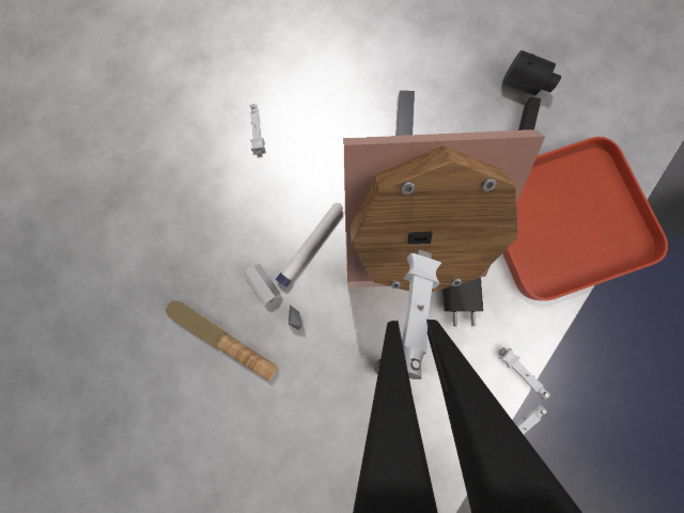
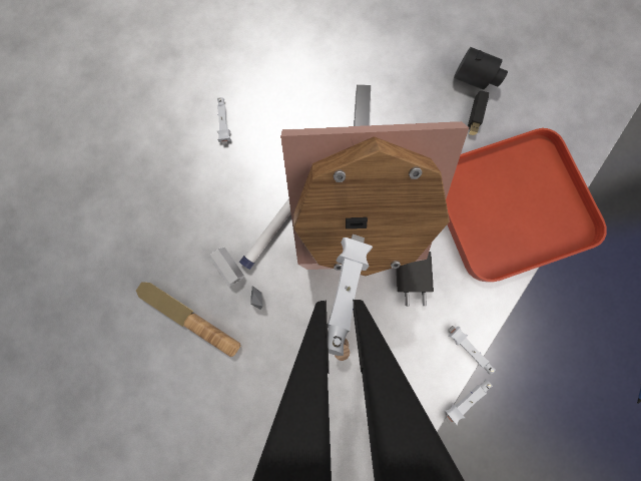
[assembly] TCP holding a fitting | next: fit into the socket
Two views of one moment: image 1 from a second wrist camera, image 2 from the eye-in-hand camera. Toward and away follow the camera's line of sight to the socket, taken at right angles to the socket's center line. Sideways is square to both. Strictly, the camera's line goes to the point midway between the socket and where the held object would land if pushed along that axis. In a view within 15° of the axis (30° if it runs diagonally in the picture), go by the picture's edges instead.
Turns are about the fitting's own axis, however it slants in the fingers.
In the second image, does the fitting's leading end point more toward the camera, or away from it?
away
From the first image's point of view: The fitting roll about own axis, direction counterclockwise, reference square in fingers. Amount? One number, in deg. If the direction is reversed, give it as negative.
-13
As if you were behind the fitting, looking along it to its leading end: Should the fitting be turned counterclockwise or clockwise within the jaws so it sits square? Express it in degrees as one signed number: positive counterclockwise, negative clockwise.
13
